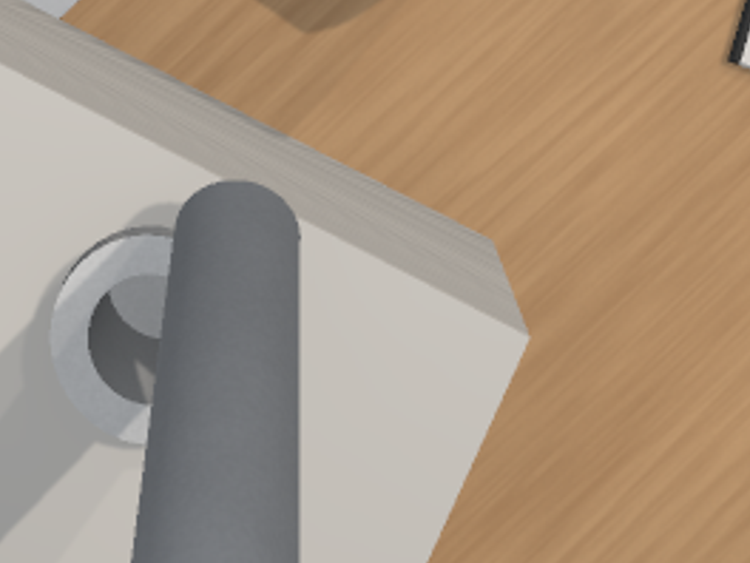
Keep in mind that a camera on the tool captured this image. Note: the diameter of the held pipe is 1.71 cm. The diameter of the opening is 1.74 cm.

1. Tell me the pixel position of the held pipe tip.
[237, 236]
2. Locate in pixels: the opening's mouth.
[150, 339]
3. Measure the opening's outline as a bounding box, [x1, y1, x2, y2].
[87, 274, 213, 404]
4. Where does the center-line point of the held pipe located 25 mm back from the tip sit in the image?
[228, 366]
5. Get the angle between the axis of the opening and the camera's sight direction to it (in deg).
22
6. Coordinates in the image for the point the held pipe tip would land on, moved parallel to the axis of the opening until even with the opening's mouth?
[238, 226]
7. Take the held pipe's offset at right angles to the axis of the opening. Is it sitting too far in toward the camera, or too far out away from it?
Too far in toward the camera
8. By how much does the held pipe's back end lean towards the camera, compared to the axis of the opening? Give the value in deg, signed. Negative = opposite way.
-17
